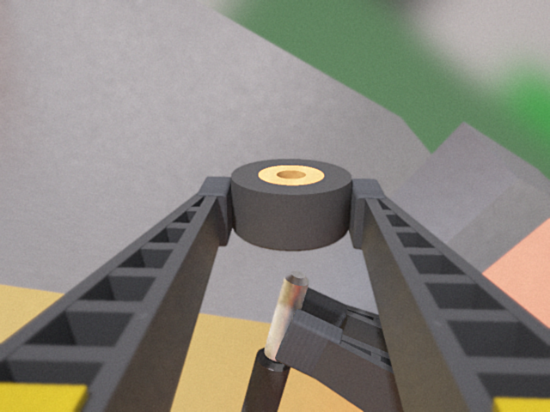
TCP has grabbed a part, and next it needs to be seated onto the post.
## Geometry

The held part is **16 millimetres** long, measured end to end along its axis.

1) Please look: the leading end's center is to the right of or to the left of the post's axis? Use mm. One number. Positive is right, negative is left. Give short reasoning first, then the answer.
Leading end at x=290, y=227, post at x=298, y=274
Gap along the axis ≈ 14.4 mm
Pushed straight on, it lands at x=278, y=270
Its miss has a component of 19.9 px left
Scale that way ≈ 3.36 px/mm
Offset = 19.9 / 3.36 = 5.9 mm
Answer: -5.9
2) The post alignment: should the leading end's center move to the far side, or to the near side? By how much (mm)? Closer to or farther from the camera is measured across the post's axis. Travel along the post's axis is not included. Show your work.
Leading end at x=290, y=227, post at x=298, y=274
Gap along the axis ≈ 14.4 mm
Pushed straight on, it lands at x=278, y=270
Its miss has a component of 1.7 px to the near side
Scale that way ≈ 1.52 px/mm
Offset = 1.7 / 1.52 = 1.1 mm
Answer: Far side, 1.1 mm
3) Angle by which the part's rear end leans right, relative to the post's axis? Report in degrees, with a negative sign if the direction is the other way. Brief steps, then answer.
Leading end at x=290, y=227
10 mm back along its center line: x=290, y=194
If it were straight, that would be at x=298, y=195
The difference has a component of 7.9 px left
At about 3.57 px/mm, that's 7.9 / 3.57 = 2.2 mm
Its rear end leans asin(2.2 / 10) = 13° that way, so its leading end points right
Answer: -13
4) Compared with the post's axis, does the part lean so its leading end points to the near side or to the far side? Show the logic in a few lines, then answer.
Leading end at x=290, y=227
10 mm back along its center line: x=290, y=194
If it were straight, that would be at x=298, y=195
The difference has a component of 0.5 px to the near side
At about 1.08 px/mm, that's 0.5 / 1.08 = 0.5 mm
Its rear end leans asin(0.5 / 10) = 3° that way, so its leading end points to the far side
Answer: Far side
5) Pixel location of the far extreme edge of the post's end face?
x=298, y=271
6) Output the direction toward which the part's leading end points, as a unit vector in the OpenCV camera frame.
[0.00, 0.93, 0.36]
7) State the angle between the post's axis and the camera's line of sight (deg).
63 degrees
